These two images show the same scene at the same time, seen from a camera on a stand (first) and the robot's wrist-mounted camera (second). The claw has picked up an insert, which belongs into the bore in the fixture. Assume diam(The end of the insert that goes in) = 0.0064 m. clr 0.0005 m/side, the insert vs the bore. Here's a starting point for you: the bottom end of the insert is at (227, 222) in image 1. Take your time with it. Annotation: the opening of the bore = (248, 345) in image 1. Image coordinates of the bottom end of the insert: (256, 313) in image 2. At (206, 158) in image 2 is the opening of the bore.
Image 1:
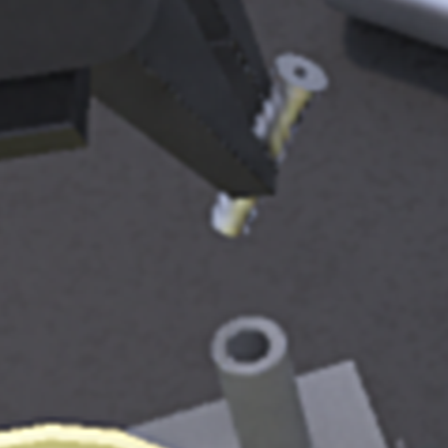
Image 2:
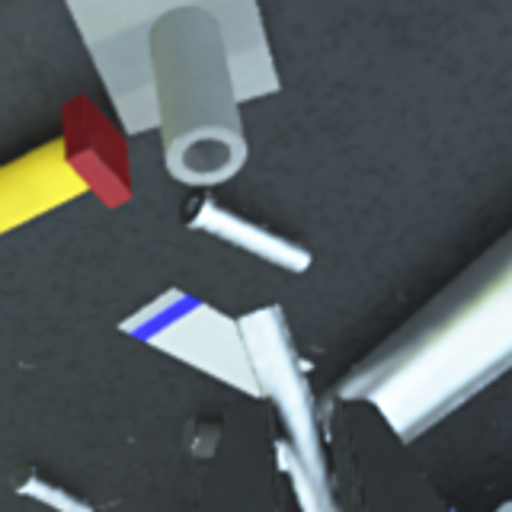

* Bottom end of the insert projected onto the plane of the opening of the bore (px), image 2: (226, 162)
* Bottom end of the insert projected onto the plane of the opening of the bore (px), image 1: (256, 329)

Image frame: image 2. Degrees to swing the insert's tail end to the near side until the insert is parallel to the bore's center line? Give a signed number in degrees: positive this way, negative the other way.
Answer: 32.8
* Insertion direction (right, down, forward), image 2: [-0.09, -0.79, 0.61]
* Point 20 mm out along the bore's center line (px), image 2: (224, 257)

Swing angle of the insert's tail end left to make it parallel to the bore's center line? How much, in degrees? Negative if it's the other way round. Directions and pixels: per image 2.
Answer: 9.4

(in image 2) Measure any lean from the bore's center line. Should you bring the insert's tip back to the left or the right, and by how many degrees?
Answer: The right, 9.4°
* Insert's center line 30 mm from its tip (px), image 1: (296, 82)
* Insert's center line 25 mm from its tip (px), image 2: (320, 489)
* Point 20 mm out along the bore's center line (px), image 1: (228, 273)

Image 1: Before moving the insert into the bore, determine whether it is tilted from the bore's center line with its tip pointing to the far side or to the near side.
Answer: Near side

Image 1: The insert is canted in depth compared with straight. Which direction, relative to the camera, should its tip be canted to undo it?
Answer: Away from the camera
